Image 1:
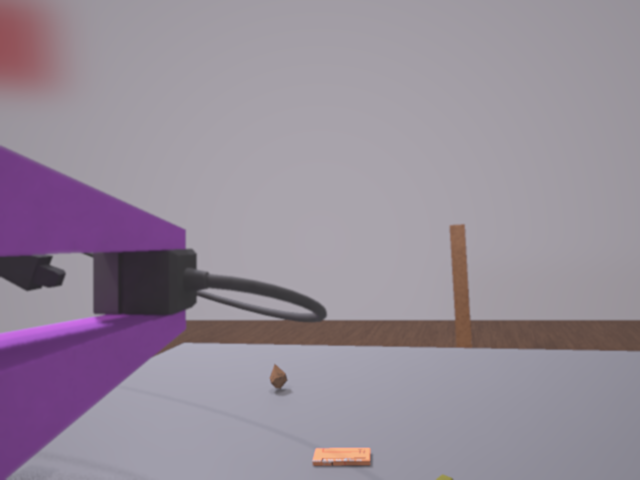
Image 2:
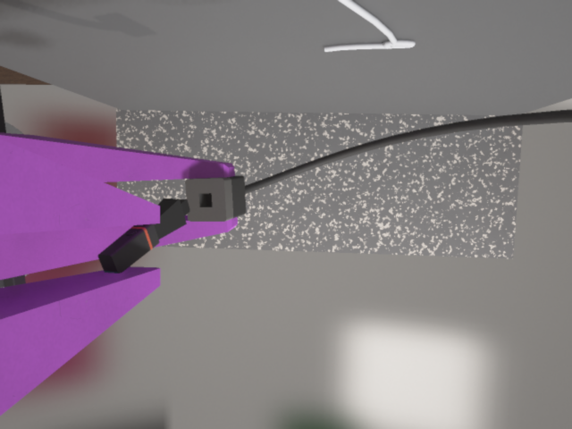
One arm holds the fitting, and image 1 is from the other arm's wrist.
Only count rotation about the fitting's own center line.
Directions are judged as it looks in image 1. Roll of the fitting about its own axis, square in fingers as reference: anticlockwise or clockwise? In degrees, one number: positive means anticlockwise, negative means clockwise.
2

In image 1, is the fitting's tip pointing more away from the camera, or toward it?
toward

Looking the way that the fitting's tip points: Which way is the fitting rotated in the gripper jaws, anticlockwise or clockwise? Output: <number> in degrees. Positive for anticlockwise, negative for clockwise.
-2
